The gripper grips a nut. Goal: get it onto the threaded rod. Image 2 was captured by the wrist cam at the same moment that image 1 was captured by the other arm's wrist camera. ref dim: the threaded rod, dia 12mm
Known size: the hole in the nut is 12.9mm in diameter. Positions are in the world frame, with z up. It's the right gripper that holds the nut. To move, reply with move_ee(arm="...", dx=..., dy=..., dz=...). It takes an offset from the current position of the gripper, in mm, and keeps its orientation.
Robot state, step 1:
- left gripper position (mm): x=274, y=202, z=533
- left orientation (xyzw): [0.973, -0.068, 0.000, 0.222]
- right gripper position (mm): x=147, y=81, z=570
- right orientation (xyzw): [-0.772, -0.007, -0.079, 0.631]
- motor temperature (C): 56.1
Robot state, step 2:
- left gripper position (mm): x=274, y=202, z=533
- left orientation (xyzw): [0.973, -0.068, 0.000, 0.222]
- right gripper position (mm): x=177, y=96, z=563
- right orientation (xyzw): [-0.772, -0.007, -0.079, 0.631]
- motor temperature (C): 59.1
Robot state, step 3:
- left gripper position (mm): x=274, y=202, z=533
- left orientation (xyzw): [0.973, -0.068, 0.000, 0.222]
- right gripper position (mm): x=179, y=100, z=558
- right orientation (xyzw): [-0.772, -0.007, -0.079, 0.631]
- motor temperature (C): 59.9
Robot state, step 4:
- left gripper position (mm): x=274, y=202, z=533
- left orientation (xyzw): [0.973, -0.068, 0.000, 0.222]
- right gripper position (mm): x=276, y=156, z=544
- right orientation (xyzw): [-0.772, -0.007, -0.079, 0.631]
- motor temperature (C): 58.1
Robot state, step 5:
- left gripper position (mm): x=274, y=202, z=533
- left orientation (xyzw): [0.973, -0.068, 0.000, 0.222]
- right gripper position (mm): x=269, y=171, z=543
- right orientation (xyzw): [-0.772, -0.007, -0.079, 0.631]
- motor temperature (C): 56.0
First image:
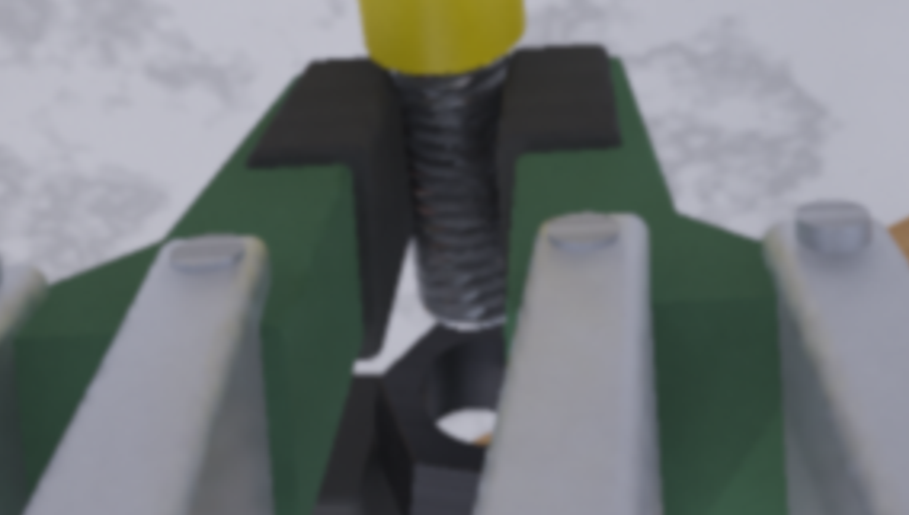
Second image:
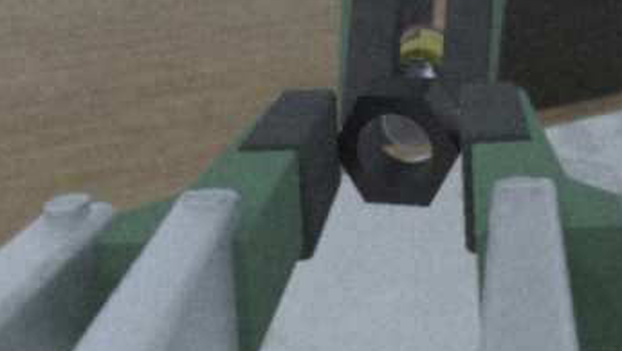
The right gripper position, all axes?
x=269, y=171, z=543
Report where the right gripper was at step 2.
x=177, y=96, z=563
